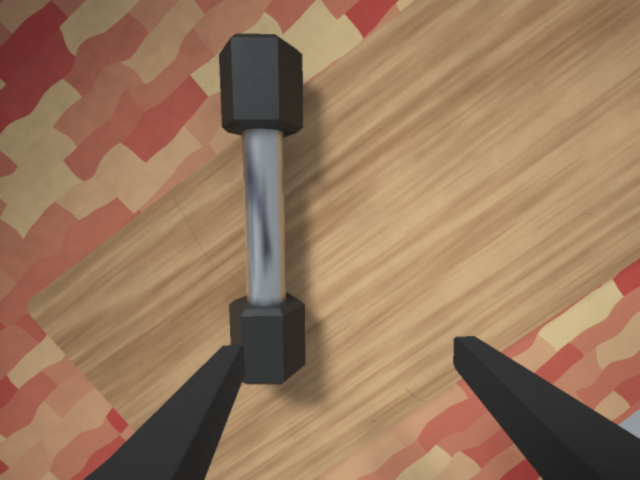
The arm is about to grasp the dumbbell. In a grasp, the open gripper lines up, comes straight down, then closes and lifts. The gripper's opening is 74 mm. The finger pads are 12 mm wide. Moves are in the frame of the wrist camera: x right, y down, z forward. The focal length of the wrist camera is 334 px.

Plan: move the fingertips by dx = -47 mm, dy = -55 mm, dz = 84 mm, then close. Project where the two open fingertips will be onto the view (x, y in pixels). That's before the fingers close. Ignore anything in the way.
(197, 218) and (320, 214)

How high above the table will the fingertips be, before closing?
18 mm

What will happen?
It's held firmly, and lifts cleanly.
